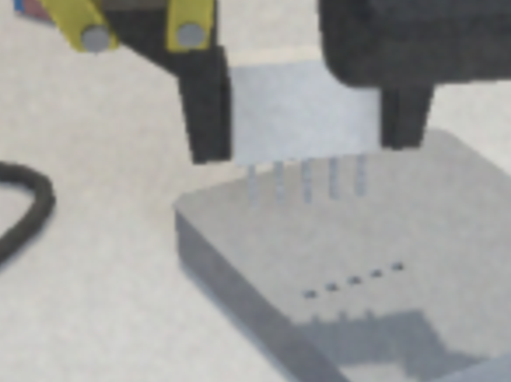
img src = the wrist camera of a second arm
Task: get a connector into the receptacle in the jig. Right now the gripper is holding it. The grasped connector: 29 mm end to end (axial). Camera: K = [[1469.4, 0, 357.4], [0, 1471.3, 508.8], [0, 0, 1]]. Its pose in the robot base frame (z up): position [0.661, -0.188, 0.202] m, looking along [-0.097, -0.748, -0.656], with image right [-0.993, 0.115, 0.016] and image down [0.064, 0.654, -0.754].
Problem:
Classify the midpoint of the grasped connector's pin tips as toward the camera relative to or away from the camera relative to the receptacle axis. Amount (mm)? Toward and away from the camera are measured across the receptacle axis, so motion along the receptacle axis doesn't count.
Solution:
toward, 3.7 mm
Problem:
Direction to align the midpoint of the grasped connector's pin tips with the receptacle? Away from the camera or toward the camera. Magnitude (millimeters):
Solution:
away, 3.7 mm
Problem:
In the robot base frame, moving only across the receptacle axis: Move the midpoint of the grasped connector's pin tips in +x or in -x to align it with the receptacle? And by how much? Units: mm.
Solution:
-x, 9.3 mm
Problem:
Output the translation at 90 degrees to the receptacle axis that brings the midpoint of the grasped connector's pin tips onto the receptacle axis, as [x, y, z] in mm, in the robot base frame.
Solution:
[-9.3, -2.7, 0.0]
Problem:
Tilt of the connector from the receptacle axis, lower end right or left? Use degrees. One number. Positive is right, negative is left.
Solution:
2
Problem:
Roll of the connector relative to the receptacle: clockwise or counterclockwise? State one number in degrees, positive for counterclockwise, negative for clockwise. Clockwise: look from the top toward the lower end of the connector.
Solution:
-21
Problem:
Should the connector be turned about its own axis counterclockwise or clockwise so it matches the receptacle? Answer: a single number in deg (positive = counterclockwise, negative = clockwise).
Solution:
21
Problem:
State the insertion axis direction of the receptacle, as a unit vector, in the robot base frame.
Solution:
[0.00, 0.00, -1.00]
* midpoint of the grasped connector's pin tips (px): (307, 200)
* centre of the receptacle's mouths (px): (353, 279)
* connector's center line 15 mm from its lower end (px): (304, 127)
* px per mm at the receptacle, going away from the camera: 2.7
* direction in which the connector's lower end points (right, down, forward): [0.01, 0.75, 0.66]
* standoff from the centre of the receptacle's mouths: 19.5 mm
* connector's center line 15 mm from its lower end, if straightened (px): (306, 126)
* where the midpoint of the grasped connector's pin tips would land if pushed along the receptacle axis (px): (307, 289)
